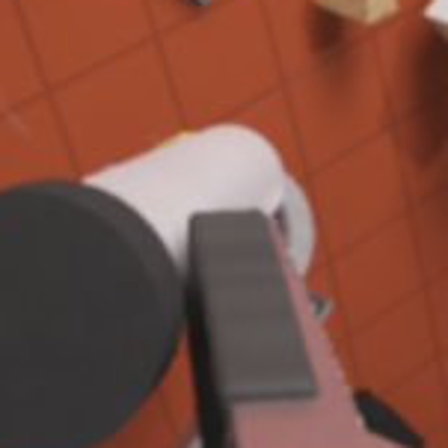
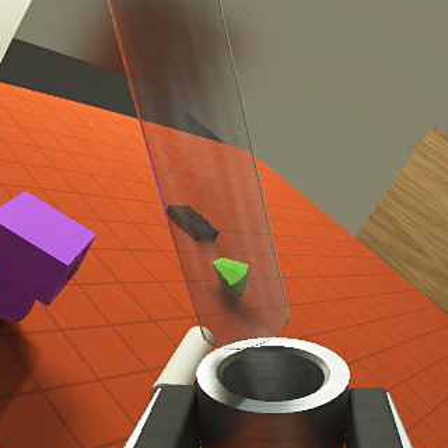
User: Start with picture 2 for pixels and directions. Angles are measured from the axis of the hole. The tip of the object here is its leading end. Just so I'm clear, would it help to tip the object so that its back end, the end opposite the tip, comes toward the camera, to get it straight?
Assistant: No
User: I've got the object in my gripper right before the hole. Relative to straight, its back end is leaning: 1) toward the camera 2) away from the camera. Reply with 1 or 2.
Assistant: 1
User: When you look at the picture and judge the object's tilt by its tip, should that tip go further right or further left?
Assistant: The tip should go further left.
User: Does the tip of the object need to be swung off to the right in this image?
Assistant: No.
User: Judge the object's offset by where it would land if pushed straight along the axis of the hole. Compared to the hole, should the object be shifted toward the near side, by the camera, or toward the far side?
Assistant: Toward the near side, 9.9 mm.
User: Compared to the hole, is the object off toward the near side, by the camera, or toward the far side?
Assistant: Toward the far side, 9.9 mm.
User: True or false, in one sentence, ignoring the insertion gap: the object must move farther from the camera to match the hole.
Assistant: False, it must not move farther from the camera.
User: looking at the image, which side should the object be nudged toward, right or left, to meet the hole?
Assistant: right
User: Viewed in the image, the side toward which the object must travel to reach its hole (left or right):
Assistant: Right
